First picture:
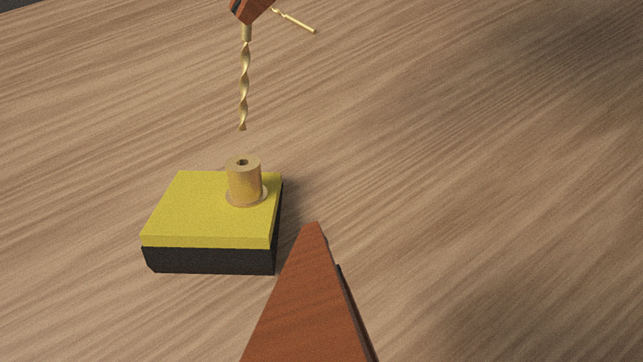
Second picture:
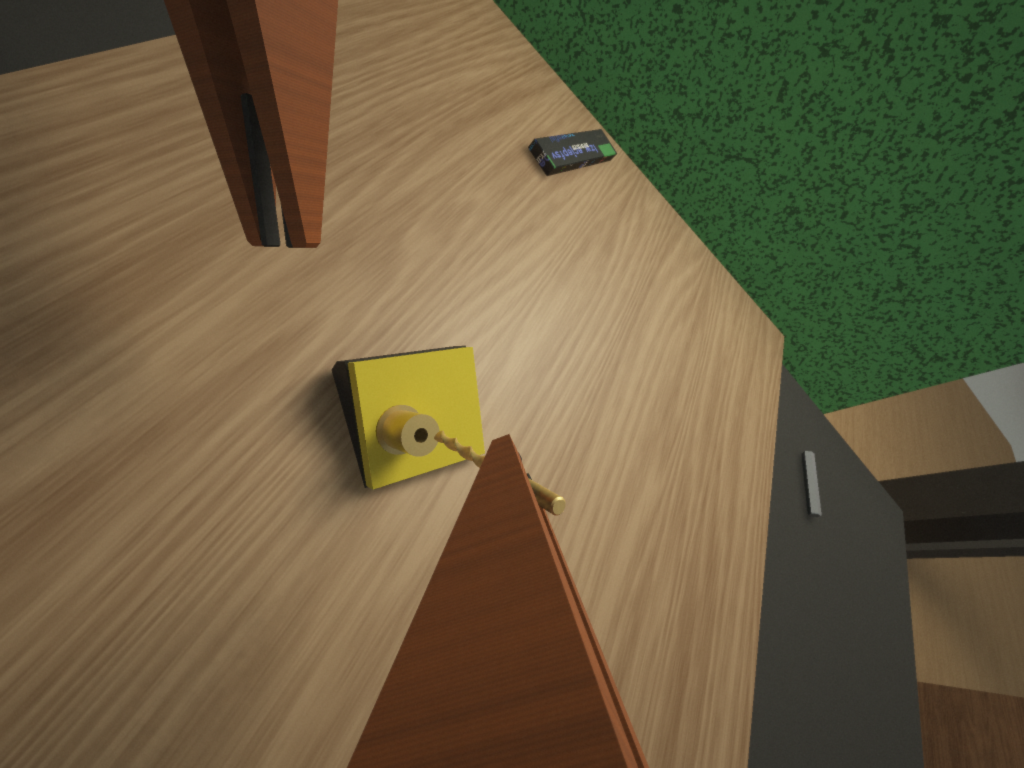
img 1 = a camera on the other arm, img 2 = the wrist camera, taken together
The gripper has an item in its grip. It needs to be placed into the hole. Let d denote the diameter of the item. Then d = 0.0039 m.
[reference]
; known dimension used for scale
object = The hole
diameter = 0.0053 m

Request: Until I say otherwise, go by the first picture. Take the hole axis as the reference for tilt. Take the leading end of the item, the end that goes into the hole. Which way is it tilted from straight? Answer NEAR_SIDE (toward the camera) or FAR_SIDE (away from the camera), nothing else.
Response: NEAR_SIDE
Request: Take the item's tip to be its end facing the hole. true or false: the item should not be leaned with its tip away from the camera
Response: false
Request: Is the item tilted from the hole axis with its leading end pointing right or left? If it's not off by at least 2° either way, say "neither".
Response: left
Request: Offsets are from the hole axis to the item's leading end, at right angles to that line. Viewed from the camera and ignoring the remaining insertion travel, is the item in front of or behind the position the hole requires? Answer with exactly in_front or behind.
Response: in_front
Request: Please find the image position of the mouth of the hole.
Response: (242, 162)
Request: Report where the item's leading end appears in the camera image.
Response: (242, 130)
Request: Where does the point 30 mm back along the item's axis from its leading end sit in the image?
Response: (245, 51)
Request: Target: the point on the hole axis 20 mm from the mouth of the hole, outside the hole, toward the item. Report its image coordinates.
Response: (237, 118)
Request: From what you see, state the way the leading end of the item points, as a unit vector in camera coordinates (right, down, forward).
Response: [-0.14, 0.86, 0.49]
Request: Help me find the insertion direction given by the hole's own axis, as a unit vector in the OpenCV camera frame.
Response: [-0.01, 0.83, 0.56]
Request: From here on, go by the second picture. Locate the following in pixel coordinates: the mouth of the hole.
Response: (421, 435)
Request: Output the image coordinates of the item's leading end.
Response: (438, 434)
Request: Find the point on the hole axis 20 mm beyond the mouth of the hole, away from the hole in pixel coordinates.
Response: (450, 443)
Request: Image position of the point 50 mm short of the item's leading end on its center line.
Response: (528, 488)
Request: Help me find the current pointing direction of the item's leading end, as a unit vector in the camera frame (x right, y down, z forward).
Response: [-0.53, -0.13, 0.84]
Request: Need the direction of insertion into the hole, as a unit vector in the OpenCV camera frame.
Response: [-0.63, -0.04, 0.78]
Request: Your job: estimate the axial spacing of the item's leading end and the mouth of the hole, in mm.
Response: 16.6 mm
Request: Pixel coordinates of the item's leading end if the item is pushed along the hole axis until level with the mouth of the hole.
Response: (414, 428)
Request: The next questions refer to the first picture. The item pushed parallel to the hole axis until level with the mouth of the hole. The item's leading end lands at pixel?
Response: (246, 166)
